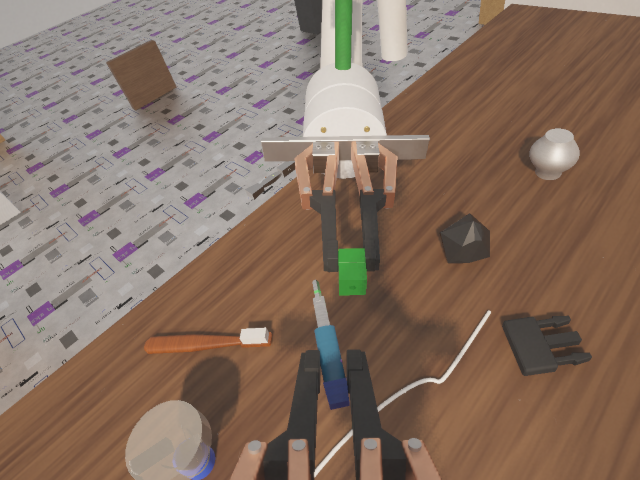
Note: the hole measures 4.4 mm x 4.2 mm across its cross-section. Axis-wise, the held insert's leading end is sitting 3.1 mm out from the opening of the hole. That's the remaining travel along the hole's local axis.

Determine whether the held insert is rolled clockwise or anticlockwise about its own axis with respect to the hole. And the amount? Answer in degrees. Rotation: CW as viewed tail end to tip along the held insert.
Unclear from this view: somewhere between 21 deg clockwise and 43 deg anticlockwise. A closer look or another angle would help.
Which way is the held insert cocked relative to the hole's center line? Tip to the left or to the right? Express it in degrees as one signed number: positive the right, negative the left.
-10
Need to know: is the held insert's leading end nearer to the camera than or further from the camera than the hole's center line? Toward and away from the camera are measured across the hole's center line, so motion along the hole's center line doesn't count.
nearer
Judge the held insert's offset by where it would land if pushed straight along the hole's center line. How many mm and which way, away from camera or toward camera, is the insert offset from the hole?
12 mm toward the camera.
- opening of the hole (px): (352, 287)
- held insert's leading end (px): (315, 280)
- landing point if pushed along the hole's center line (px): (315, 276)
